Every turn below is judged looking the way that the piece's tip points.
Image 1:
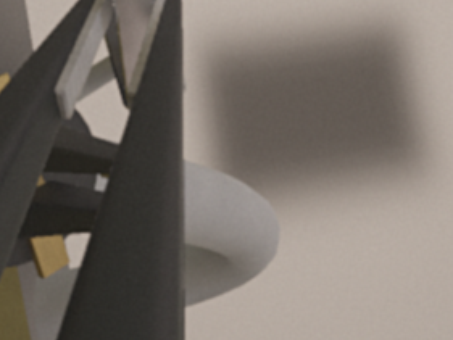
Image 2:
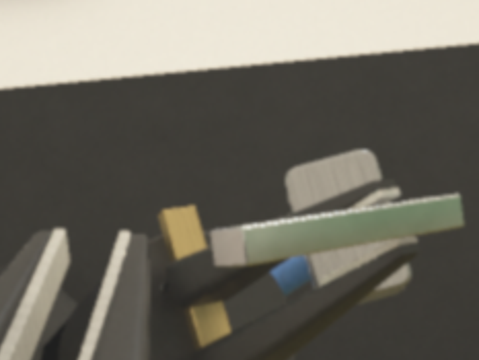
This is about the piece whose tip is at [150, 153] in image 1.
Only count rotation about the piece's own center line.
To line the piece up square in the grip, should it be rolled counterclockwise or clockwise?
clockwise
